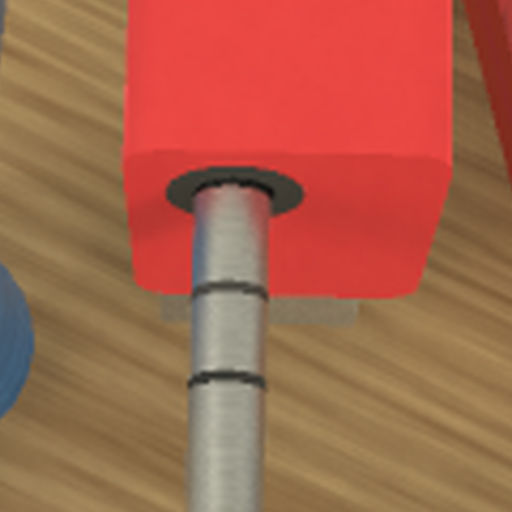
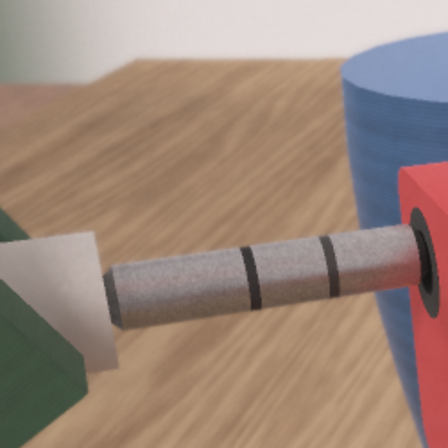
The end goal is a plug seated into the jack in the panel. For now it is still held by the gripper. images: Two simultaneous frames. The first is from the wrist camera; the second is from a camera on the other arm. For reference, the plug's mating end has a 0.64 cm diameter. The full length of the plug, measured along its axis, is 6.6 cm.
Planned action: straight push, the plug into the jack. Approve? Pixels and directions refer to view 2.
No. Shift the plug 1 mm toward the bottom of the picture. Then guide it straight in.
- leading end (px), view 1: [232, 190]
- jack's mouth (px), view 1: [234, 193]
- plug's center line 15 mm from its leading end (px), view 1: [228, 363]
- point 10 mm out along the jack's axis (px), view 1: [231, 308]
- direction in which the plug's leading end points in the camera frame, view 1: [0.03, -0.98, 0.20]
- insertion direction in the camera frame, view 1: [0.03, -0.98, 0.20]
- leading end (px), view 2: [421, 253]
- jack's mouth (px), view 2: [424, 262]
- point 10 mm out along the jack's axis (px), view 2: [325, 277]
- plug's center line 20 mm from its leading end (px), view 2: [217, 283]
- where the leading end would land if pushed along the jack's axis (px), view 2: [423, 252]
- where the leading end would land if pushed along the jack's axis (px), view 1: [232, 189]
